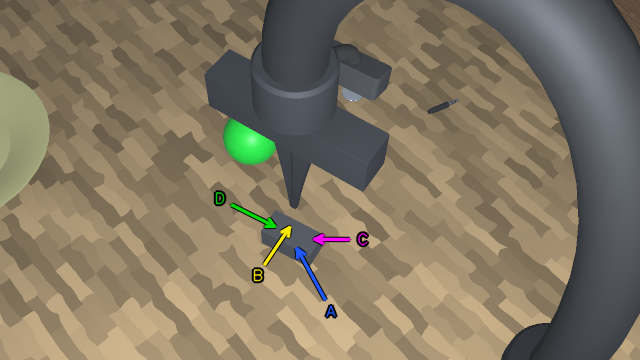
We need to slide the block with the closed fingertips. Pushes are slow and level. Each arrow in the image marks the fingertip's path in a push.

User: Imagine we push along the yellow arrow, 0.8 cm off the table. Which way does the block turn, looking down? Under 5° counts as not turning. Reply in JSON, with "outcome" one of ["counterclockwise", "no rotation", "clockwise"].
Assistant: {"outcome": "clockwise"}
